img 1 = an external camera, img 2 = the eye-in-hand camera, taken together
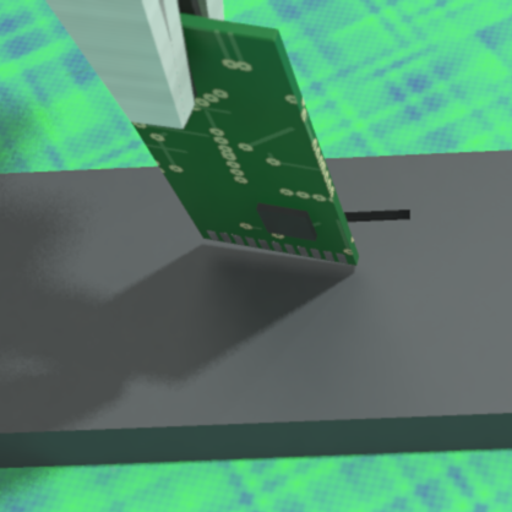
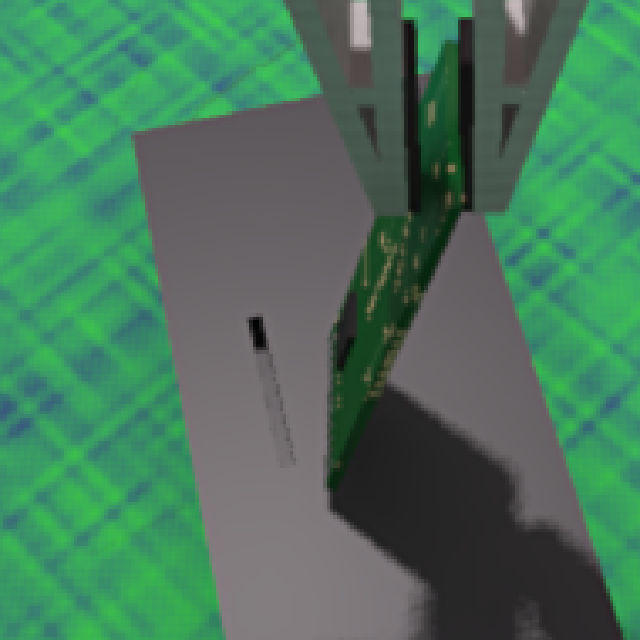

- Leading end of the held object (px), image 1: (281, 247)
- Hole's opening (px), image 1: (331, 217)
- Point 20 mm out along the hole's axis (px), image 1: (312, 128)
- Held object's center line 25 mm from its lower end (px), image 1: (245, 175)
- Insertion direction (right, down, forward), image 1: [0.05, 0.55, 0.84]
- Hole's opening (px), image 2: (270, 389)
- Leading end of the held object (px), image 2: (332, 412)
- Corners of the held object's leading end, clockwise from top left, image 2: (328, 337), (339, 339), (336, 491), (324, 490)
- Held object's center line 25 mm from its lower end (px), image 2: (374, 312)
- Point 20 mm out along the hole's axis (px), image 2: (257, 315)
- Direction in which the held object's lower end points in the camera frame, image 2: [-0.26, 0.63, 0.74]
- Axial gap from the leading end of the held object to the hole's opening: 0.2 cm
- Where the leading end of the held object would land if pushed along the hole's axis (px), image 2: (333, 420)
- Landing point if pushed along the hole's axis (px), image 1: (283, 257)

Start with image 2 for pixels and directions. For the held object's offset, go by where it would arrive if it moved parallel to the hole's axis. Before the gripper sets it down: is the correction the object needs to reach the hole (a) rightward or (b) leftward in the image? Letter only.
b

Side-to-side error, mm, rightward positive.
8 mm

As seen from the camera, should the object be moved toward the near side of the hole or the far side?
far

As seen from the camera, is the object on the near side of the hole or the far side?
near

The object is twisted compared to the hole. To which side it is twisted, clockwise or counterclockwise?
Clockwise

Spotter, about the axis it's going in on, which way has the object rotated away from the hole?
Clockwise

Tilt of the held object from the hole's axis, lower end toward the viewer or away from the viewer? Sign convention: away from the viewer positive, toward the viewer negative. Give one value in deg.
0

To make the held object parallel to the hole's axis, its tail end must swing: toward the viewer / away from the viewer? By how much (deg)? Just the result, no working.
0 degrees

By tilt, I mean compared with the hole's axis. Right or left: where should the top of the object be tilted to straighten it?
left

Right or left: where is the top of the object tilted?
right

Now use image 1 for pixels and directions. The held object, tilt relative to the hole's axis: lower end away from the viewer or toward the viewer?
Away

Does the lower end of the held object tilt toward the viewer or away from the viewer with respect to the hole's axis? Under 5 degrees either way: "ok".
Away
